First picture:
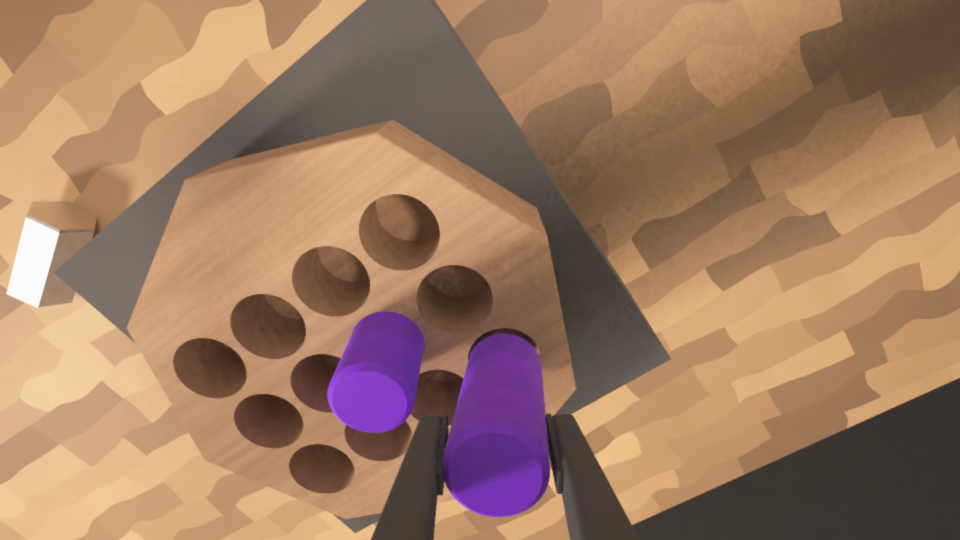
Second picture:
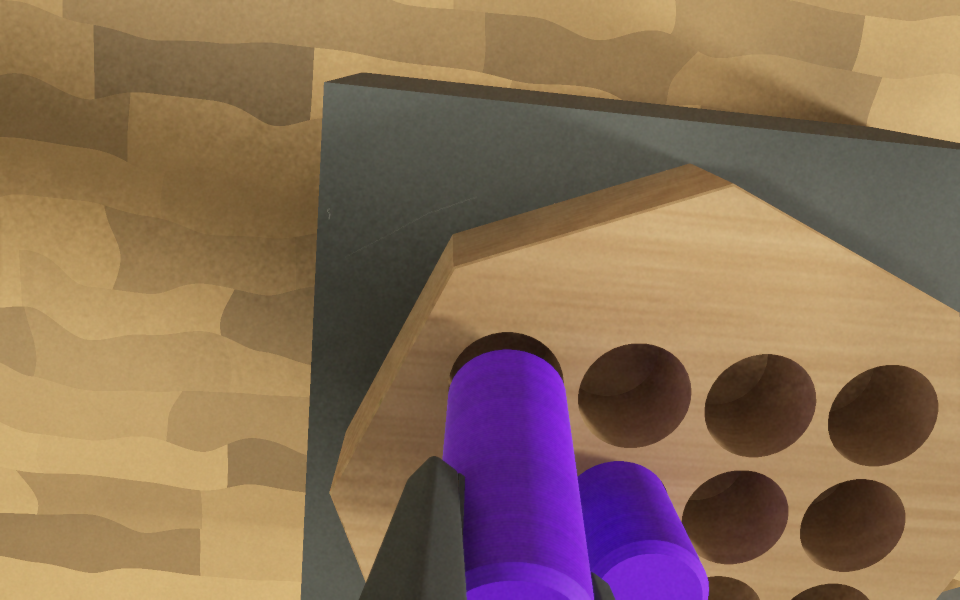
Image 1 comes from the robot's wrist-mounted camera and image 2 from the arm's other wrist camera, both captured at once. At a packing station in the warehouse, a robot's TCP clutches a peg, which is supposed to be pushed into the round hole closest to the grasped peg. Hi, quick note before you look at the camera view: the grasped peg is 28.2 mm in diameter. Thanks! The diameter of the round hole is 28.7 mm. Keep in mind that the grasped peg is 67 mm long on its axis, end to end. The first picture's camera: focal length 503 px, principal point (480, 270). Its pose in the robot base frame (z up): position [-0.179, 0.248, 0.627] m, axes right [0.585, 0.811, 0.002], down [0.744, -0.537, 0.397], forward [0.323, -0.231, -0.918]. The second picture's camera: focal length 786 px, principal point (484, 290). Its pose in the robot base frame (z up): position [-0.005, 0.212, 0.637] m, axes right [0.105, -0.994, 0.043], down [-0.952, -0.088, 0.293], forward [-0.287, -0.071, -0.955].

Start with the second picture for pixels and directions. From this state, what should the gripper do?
Tilt the peg's rear end 5° to the right and 10° nearer to the camera, pivoting on its tip. Then guide it straight in.
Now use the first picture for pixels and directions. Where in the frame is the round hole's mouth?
(504, 359)
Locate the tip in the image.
(504, 366)
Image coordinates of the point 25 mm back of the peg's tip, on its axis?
(502, 396)
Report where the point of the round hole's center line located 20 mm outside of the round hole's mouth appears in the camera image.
(506, 390)
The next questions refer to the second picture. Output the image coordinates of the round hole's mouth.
(506, 386)
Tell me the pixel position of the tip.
(506, 394)
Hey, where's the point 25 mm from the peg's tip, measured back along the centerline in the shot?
(508, 463)
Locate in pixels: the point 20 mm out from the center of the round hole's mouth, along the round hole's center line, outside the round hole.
(512, 423)
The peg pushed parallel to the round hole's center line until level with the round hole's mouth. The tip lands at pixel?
(505, 386)
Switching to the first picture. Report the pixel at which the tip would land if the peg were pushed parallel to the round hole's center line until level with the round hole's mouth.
(504, 359)
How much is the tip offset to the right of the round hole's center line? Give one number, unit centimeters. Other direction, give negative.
0.01
